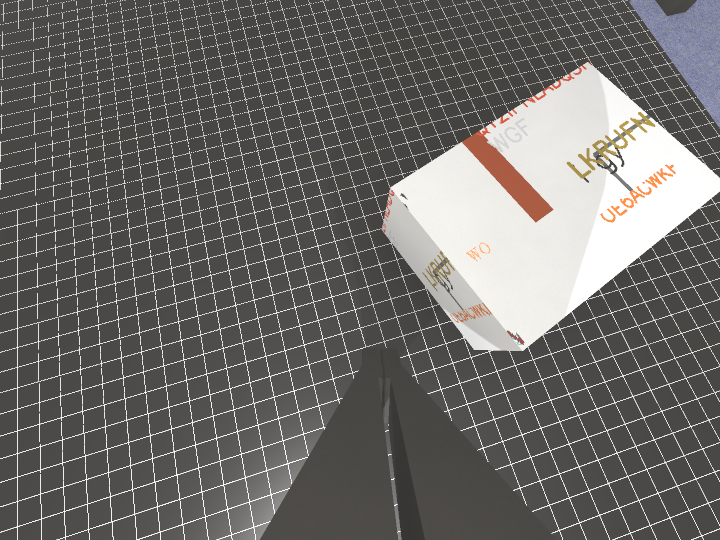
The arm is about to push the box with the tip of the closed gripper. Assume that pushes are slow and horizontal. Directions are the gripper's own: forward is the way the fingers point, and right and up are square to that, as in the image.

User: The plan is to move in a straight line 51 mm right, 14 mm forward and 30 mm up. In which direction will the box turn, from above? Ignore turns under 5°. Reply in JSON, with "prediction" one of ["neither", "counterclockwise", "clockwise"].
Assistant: {"prediction": "counterclockwise"}

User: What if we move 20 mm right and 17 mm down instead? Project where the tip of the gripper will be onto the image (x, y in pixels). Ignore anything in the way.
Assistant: (419, 401)

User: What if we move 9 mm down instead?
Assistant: (378, 384)
